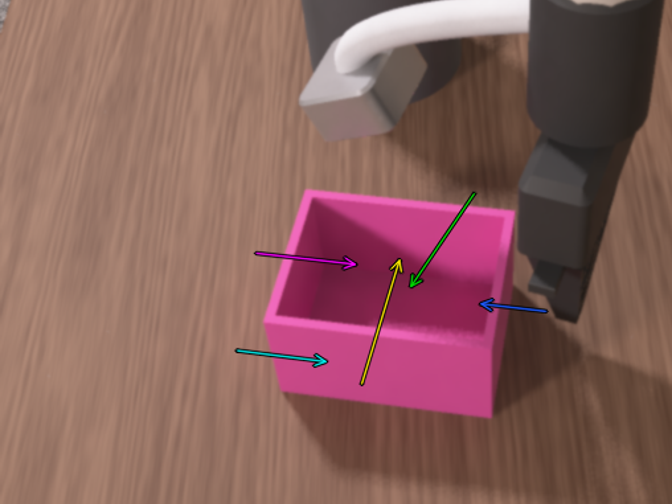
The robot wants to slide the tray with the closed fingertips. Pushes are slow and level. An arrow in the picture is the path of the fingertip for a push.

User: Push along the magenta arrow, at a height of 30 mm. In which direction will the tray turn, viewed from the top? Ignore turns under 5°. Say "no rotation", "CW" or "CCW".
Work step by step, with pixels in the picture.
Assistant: The push goes from (256, 253) to (354, 264).
In the picture, it goes mostly right.
The center of mass is at (397, 308). Projected to the push's height, it's at (396, 297).
The push's line passes above the center of mass.
Pushing right, above the center of mass, turns it clockwise.
Answer: CW
